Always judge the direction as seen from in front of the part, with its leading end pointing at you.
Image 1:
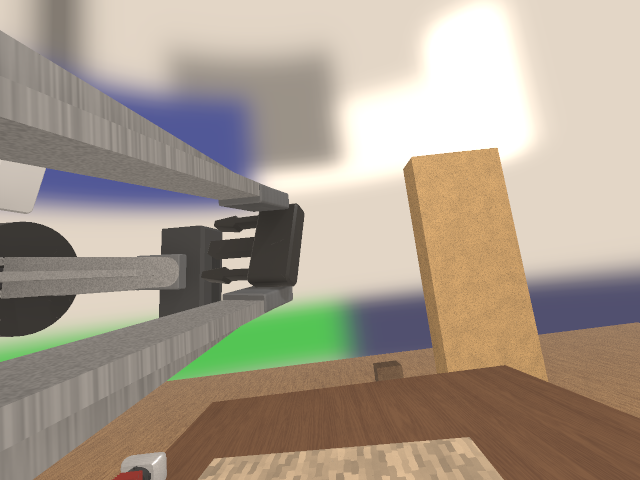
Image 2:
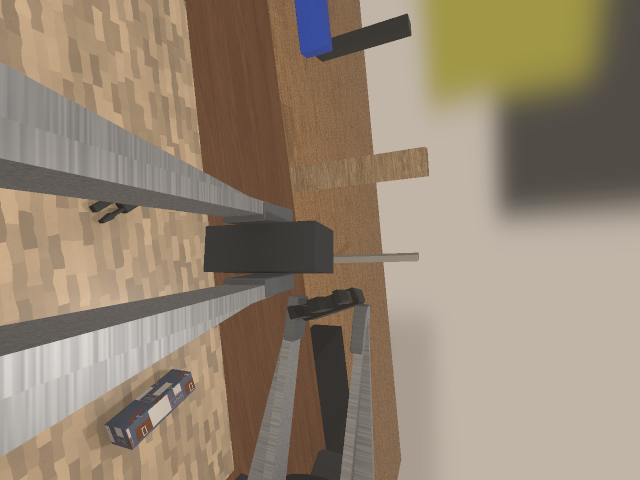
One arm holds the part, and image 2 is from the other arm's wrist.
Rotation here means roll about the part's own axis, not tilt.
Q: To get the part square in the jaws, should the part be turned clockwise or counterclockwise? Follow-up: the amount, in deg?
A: Clockwise, 25°
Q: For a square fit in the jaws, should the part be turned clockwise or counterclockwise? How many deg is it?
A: Clockwise, 25°
